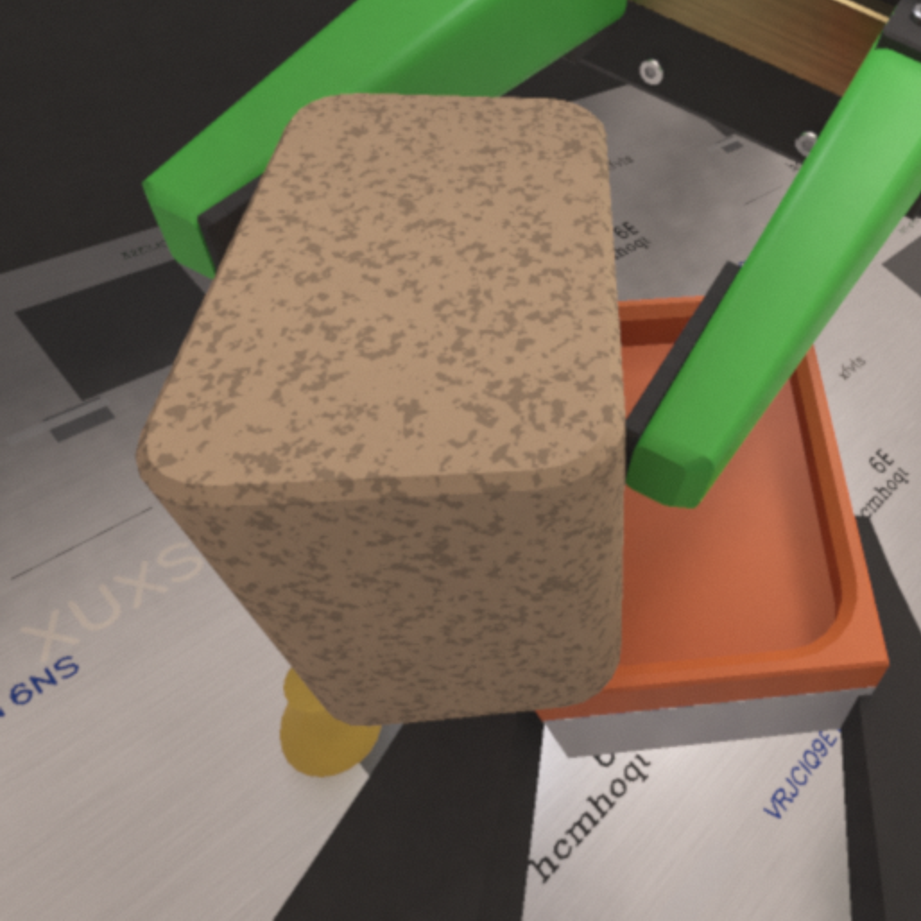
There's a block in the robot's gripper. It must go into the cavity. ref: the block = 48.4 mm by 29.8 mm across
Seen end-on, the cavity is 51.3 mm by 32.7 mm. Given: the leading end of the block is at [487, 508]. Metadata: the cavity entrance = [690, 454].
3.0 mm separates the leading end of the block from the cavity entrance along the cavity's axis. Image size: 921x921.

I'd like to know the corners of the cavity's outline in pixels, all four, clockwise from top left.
[567, 317], [784, 303], [856, 638], [558, 667]

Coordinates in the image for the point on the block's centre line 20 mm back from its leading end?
[462, 398]

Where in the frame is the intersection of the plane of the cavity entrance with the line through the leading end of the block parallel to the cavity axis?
[493, 520]

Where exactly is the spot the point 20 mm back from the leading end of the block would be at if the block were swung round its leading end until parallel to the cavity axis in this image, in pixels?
[440, 411]

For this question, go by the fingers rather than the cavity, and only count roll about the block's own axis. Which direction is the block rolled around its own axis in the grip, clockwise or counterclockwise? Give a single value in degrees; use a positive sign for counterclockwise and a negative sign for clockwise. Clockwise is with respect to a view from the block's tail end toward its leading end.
+29

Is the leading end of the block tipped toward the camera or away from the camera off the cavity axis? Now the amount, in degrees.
3° toward

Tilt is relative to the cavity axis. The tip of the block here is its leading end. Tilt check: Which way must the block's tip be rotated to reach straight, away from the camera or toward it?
The tip must be rotated 3° away from the camera.

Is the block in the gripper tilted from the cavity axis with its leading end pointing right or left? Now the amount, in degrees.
6° left

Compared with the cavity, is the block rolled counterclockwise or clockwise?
counterclockwise

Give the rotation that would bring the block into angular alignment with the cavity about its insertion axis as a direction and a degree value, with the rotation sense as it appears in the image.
clockwise 2 deg

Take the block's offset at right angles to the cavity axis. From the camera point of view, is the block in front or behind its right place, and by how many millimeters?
In front, 2 mm

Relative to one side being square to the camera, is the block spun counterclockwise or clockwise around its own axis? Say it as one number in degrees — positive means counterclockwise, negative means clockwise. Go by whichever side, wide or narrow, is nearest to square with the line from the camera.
-14

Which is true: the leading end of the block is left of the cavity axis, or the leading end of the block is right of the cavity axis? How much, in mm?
26 mm left

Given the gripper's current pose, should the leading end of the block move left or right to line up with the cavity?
right
